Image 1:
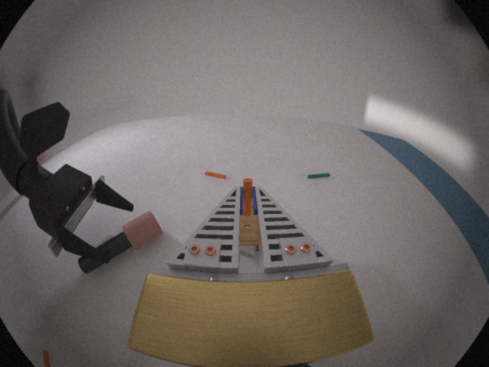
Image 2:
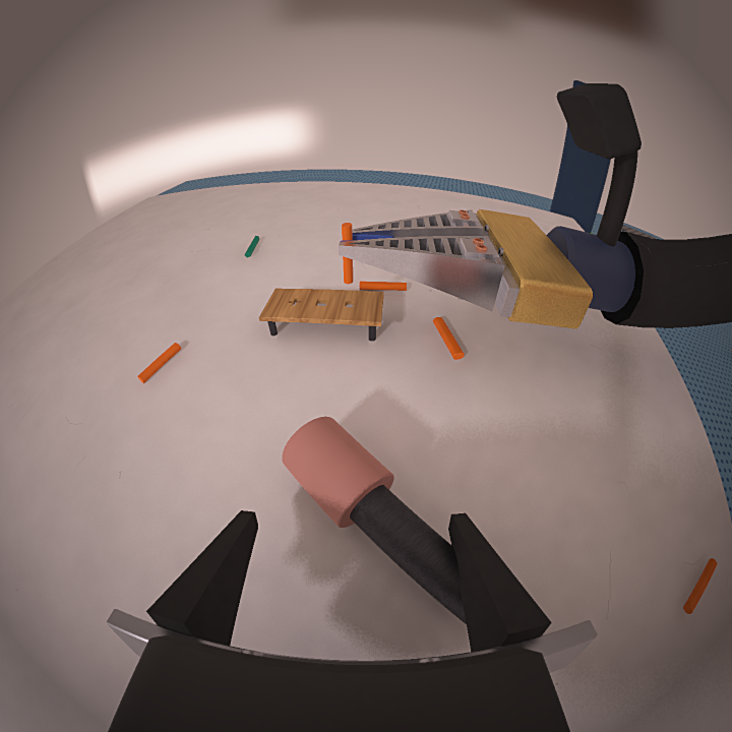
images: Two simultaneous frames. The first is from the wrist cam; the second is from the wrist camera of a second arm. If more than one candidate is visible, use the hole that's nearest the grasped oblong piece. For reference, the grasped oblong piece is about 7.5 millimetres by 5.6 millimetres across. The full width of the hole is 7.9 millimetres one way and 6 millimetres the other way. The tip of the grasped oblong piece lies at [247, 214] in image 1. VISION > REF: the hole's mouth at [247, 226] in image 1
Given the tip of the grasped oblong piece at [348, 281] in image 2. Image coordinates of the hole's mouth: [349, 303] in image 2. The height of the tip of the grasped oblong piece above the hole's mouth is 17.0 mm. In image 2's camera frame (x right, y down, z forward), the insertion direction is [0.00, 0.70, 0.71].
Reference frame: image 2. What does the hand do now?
It's lined up and straight, so slide it straight in.
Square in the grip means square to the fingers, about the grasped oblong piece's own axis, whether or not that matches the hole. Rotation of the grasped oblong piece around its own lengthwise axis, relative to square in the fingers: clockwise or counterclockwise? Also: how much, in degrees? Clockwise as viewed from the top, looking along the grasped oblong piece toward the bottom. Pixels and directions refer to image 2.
Hard to tell from this view: probably between 15 degrees clockwise and 16 degrees counterclockwise. A closer look or another angle would help.
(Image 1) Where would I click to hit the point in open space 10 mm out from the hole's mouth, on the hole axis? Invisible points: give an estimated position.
[247, 219]
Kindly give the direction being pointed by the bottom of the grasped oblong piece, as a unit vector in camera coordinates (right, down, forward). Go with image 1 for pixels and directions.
[0.00, 0.83, 0.55]
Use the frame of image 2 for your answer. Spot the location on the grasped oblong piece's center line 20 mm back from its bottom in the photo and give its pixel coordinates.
[347, 251]
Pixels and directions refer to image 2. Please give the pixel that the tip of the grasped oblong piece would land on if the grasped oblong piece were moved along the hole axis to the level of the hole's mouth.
[349, 303]
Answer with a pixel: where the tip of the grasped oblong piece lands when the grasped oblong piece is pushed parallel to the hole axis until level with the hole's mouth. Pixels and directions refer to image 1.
[247, 226]
